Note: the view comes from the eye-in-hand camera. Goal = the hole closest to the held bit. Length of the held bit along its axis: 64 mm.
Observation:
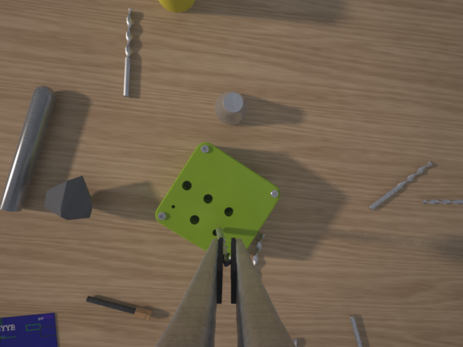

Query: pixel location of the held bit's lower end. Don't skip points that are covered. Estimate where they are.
[219, 230]
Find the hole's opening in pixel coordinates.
[215, 232]
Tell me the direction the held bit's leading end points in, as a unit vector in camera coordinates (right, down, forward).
[-0.12, -0.05, 0.99]
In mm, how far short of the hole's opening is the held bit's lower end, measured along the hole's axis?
Unclear from nearly end-on: roughly 0 to 20 mm. A side view would help.
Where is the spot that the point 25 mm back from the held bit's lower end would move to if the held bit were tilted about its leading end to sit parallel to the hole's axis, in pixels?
[220, 240]
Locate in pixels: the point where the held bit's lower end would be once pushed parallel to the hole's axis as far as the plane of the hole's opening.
[218, 229]
